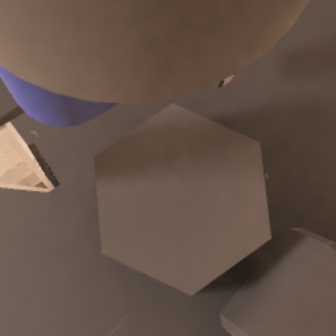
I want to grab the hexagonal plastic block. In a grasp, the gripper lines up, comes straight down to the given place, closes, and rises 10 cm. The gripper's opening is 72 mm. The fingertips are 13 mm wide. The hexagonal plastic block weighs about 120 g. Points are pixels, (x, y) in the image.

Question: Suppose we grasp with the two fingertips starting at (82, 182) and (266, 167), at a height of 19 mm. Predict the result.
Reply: It's held firmly, and lifts cleanly.
